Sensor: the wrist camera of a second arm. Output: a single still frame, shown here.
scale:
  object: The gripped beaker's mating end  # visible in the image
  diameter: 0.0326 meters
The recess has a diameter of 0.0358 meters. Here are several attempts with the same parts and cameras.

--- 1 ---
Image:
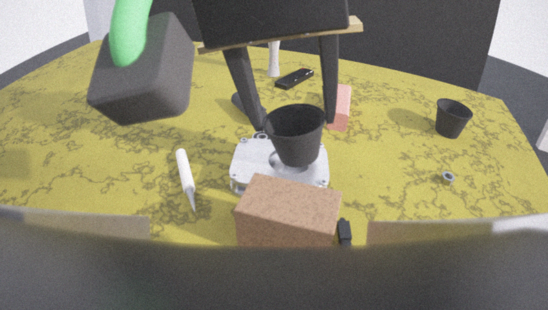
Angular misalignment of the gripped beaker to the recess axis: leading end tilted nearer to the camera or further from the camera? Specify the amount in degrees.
Further, 2 deg
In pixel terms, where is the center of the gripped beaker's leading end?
(299, 154)
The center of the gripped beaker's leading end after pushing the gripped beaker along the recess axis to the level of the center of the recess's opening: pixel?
(298, 158)

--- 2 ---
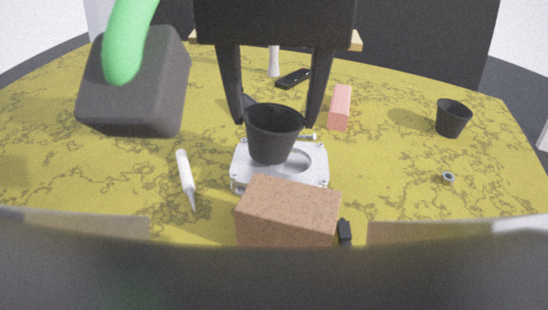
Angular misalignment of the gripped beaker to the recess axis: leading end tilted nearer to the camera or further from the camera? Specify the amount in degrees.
Nearer, 2 deg
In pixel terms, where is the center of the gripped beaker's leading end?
(268, 153)
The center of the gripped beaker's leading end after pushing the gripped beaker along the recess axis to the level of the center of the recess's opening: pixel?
(268, 157)

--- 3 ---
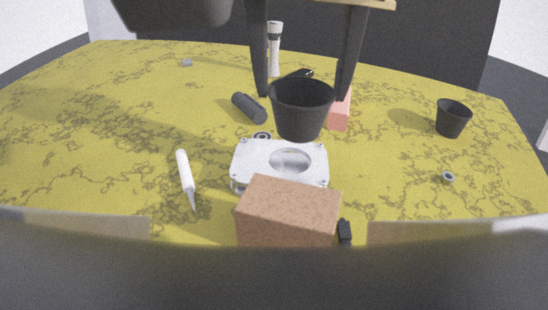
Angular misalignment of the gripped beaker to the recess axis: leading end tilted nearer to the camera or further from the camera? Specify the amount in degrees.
Further, 2 deg
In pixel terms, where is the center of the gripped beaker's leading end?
(298, 130)
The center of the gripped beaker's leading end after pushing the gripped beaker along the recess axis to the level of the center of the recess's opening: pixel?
(295, 161)
